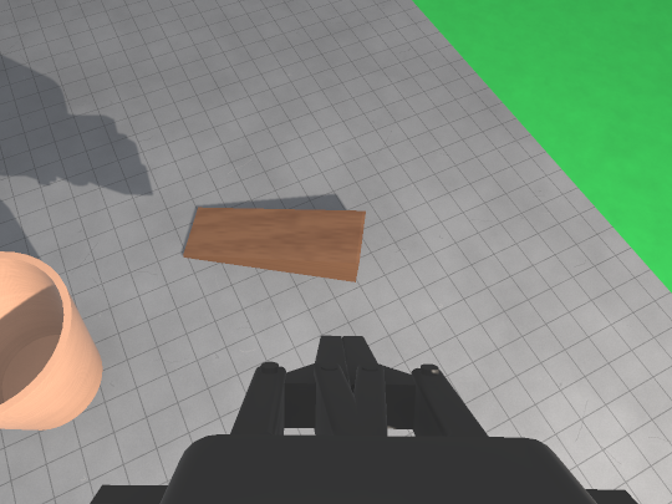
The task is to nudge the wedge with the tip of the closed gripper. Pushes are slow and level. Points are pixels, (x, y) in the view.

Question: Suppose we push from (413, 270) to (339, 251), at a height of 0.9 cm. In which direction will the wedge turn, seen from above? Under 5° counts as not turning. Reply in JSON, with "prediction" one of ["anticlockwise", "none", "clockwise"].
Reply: {"prediction": "none"}
